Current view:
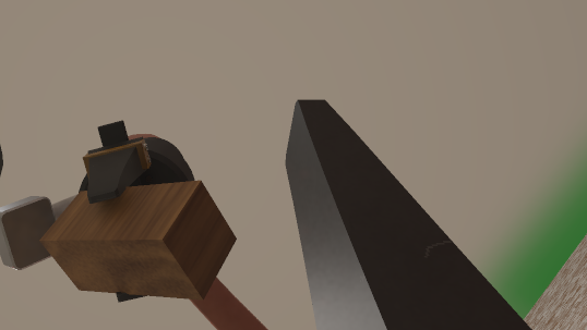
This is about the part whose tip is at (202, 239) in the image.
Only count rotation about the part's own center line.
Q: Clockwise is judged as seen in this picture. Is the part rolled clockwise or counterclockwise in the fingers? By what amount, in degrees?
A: Counterclockwise, 23°
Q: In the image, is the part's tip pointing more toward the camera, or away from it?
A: Toward
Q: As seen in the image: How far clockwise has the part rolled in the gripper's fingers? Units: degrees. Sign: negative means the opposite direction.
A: -23
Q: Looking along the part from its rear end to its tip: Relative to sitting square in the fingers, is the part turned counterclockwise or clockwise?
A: Clockwise
